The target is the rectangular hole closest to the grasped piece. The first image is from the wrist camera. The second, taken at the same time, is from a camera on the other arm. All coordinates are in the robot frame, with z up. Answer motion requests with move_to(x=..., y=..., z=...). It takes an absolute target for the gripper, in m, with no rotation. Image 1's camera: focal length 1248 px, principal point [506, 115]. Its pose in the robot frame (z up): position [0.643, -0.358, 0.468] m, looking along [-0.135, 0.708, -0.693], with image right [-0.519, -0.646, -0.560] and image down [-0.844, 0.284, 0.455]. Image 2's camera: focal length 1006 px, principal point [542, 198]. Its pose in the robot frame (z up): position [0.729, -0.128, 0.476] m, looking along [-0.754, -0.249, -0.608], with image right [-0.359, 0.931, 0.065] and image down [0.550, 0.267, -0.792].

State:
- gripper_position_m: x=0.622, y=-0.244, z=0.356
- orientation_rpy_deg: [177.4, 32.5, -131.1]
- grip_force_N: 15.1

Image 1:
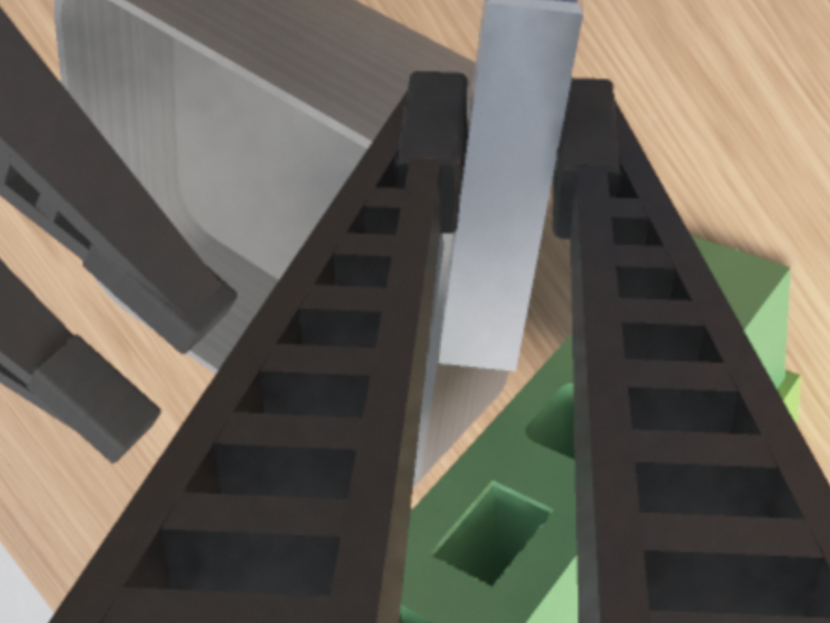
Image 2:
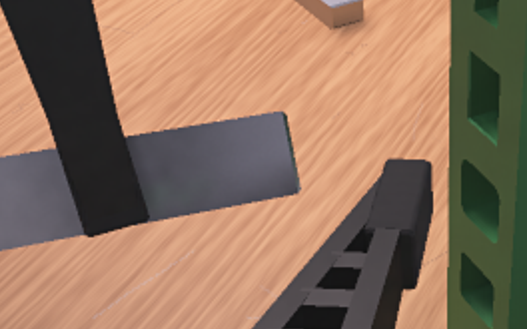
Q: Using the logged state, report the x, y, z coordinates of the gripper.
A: x=0.622, y=-0.244, z=0.356

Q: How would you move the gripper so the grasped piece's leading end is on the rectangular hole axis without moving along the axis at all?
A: move_to(x=0.623, y=-0.243, z=0.356)

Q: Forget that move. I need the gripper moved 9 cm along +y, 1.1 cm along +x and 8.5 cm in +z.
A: move_to(x=0.633, y=-0.154, z=0.441)
